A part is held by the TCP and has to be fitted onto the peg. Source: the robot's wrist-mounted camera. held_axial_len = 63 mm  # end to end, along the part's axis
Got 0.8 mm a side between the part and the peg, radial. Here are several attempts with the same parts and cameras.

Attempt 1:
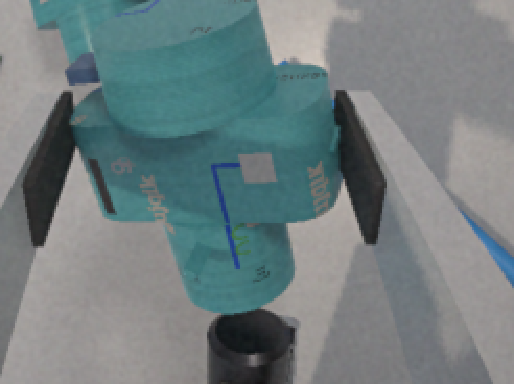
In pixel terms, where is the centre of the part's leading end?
[239, 275]

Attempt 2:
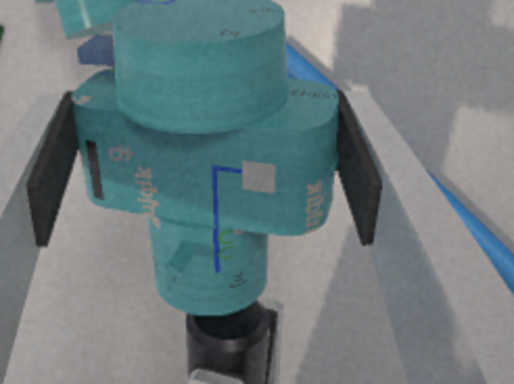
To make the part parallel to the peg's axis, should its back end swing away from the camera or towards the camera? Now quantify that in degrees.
4° towards
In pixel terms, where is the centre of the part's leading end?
[211, 278]

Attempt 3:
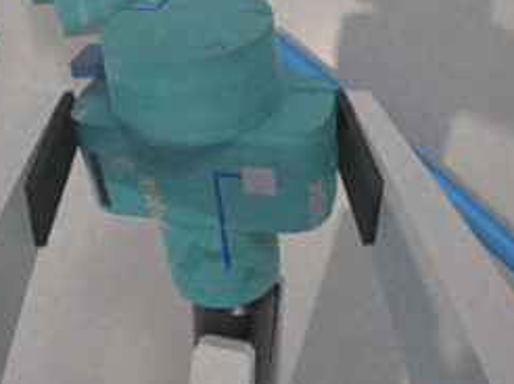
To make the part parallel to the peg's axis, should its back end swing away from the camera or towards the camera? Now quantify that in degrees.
6° away
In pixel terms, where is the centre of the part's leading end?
[225, 267]

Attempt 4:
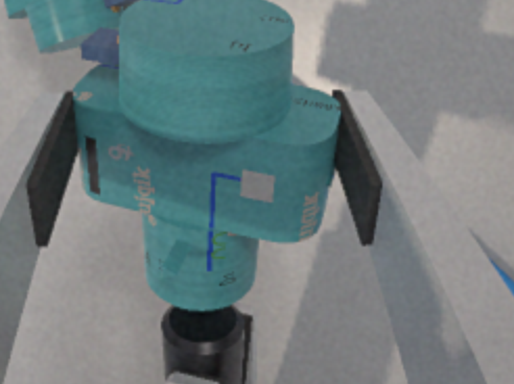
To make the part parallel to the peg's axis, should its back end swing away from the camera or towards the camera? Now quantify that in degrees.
2° away
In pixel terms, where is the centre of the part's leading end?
[200, 270]

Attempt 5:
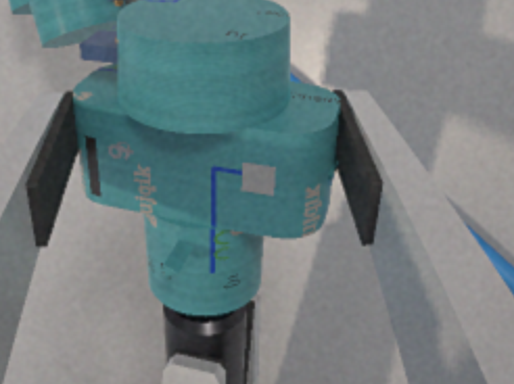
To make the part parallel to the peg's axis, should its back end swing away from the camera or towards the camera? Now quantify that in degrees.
0°
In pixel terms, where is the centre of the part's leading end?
[204, 278]

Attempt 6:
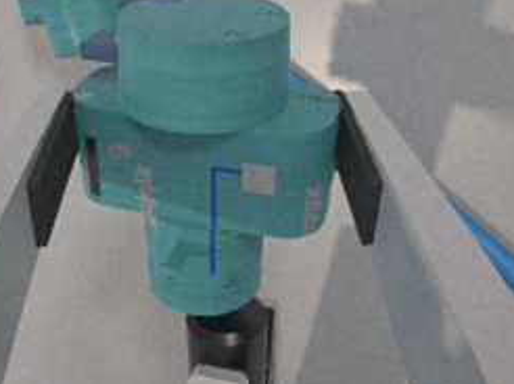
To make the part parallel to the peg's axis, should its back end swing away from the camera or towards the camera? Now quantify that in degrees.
1° towards
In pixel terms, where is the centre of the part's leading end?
[204, 278]

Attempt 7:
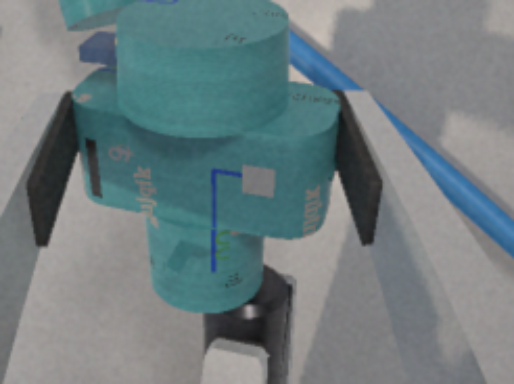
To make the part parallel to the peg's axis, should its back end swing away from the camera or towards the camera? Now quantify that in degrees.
1° away
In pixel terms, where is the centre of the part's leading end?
[206, 275]
